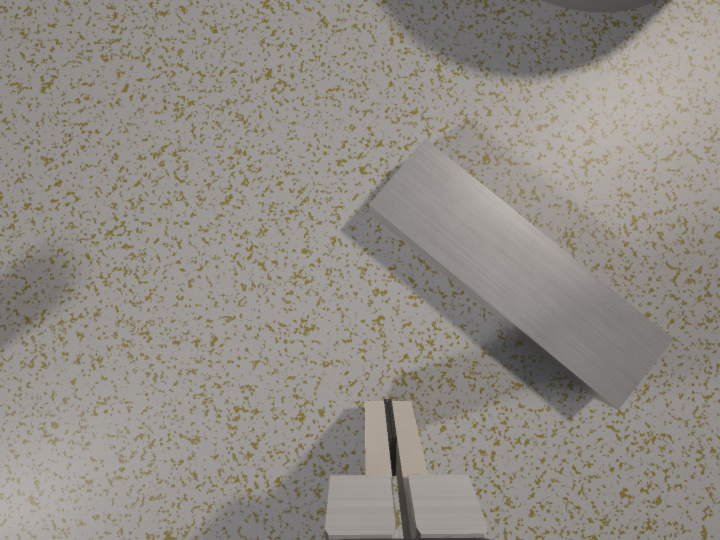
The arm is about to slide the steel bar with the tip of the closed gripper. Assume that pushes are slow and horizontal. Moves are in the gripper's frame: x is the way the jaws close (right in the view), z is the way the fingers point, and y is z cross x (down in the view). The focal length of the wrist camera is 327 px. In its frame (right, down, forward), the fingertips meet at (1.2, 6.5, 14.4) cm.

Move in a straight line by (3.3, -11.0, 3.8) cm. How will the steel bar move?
It slides, and turns clockwise by about 35° (seen from above).
